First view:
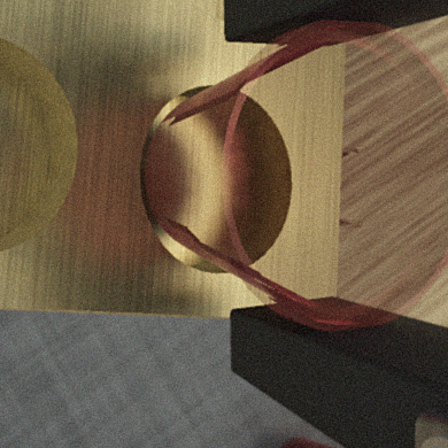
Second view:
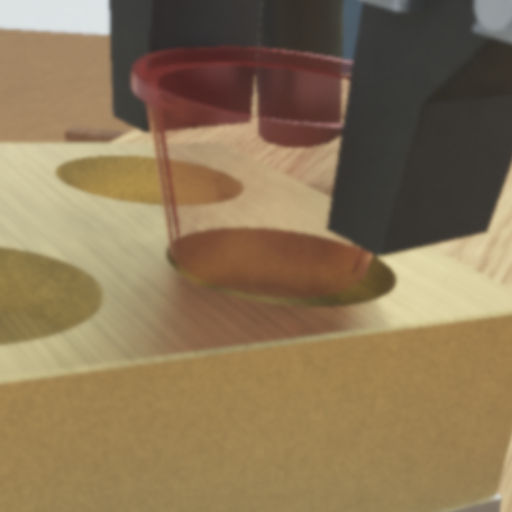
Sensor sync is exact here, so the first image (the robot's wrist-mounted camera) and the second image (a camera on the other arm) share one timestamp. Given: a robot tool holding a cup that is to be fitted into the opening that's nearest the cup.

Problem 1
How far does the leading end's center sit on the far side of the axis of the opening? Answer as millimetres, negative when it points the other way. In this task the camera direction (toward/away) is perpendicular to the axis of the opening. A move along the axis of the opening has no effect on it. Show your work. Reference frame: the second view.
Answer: The second view: leading end at (268,254), opening at (282,263)
The first view: leading end at (216,173), opening at (220,178)
Let g be the gap along the axis, d the offset away from the second view's camera, and s the offset to the right in the second view
s ≈ -2.0 mm
In the second view it looks 0.9 mm out along the axis: 0.95 g + 0.31 d = 0.9
In the first view it looks -0.8 mm across the axis (down is positive): -0.74 d + 0.68 s = -0.8
Solving: g = 1.2 mm, d = -0.8 mm
Answer: -0.8
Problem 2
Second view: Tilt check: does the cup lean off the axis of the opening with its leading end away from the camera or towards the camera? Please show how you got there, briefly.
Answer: If it were straight, the cup would be seen about 72° from end-on
It's seen about 68° from end-on
Its rear end leans 72 - 68 = 4° towards the camera, so its leading end points away from the camera
Answer: away
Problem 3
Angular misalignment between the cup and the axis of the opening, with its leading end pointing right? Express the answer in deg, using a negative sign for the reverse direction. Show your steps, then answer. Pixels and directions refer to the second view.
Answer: Leading end at (268,254)
20 mm back along its center line: (284,111)
If it were straight, that would be at (285,109)
The difference has a component of 0.9 px left
At about 7.62 px/mm, that's 0.9 / 7.62 = 0.1 mm
Its rear end leans asin(0.1 / 20) = 0° that way
Answer: 0
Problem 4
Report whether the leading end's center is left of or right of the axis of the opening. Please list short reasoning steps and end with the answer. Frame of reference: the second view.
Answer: Leading end at (268,254), opening at (282,263)
Gap along the axis ≈ 1.2 mm
Pushed straight in, it lands at (267,262)
Its miss has a component of 14.3 px left
Scale that way ≈ 6.98 px/mm
Offset = 14.3 / 6.98 = 2.0 mm
Answer: left
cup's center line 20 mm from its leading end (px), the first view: (326,174)
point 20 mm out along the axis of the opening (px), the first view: (335,172)
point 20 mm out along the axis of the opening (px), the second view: (300,119)
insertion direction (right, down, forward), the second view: [-0.12, 0.87, 0.48]
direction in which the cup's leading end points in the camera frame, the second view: [-0.11, 0.83, 0.55]
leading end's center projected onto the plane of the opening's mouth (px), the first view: (210,174)
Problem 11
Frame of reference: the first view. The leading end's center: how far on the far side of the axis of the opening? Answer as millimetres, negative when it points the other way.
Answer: -2.0
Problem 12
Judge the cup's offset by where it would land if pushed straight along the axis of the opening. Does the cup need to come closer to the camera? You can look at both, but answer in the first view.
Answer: No.
